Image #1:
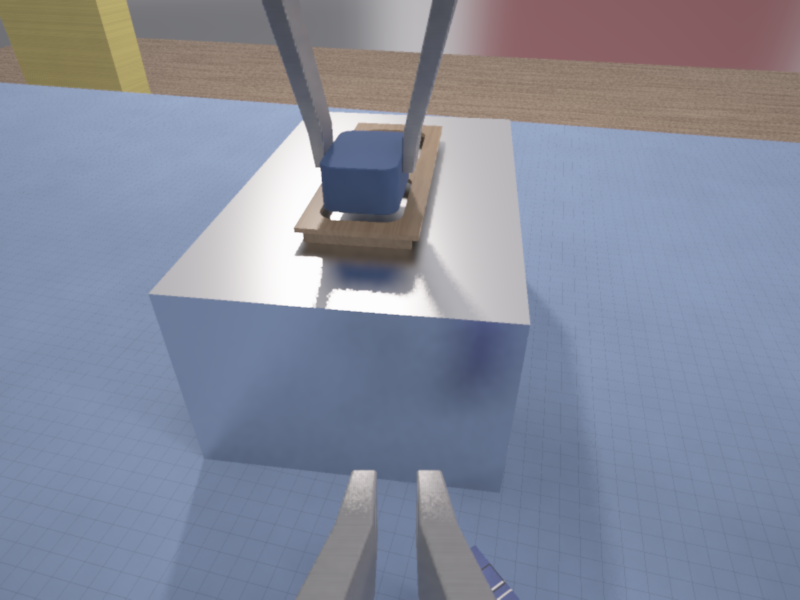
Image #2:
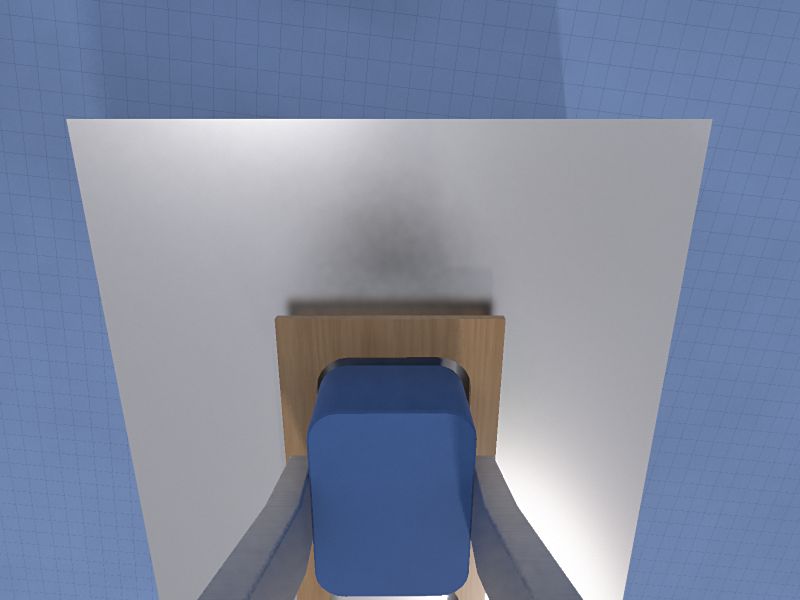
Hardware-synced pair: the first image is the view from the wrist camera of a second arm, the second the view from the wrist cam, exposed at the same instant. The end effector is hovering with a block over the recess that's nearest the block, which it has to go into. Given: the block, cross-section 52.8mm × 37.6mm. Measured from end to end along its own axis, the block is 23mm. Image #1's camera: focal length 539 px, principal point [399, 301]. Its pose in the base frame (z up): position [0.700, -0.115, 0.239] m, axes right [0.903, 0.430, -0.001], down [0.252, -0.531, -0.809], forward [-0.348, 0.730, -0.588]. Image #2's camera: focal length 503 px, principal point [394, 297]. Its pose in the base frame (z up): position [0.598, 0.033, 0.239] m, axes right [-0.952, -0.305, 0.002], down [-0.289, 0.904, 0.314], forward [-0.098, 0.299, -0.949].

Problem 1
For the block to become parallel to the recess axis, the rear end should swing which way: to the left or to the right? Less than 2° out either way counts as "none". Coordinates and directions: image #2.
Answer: none

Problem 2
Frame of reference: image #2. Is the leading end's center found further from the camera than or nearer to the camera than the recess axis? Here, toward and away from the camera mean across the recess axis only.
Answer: nearer

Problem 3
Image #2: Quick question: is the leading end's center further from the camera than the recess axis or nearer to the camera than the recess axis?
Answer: nearer

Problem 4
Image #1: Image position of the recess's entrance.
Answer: [368, 196]

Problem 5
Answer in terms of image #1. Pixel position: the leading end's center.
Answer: [368, 191]

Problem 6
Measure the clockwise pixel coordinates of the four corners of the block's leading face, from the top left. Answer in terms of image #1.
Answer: [344, 170], [409, 173], [396, 216], [321, 211]

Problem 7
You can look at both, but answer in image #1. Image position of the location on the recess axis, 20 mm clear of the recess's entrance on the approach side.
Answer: [366, 159]

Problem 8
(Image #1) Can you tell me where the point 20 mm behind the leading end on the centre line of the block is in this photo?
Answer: [366, 154]

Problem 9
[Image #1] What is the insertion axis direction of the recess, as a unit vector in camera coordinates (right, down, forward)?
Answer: [0.00, 0.81, 0.59]

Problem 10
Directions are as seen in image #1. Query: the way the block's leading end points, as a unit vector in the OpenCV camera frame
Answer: [0.01, 0.81, 0.59]

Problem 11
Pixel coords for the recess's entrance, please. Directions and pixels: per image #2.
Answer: [393, 449]

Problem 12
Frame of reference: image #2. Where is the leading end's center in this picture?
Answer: [391, 451]

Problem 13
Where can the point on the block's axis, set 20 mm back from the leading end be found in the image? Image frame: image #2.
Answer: [391, 502]

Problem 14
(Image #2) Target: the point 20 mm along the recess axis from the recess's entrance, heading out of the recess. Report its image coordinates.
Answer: [393, 498]

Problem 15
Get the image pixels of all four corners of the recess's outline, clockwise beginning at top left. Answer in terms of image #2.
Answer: [314, 357], [472, 357], [463, 530], [324, 530]

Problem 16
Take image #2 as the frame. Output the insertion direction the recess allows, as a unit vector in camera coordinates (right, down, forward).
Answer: [0.00, -0.31, 0.95]

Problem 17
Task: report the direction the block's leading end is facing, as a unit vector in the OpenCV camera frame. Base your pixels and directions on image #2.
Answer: [-0.01, -0.31, 0.95]

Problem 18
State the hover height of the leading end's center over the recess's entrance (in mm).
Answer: 3.4 mm

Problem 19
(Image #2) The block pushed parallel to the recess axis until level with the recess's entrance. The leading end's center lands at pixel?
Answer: [391, 444]

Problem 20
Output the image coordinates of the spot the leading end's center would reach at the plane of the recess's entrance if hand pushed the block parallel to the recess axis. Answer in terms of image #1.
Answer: [368, 197]

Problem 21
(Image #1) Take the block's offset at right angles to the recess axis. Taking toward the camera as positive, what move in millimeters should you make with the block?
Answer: -1.7 mm
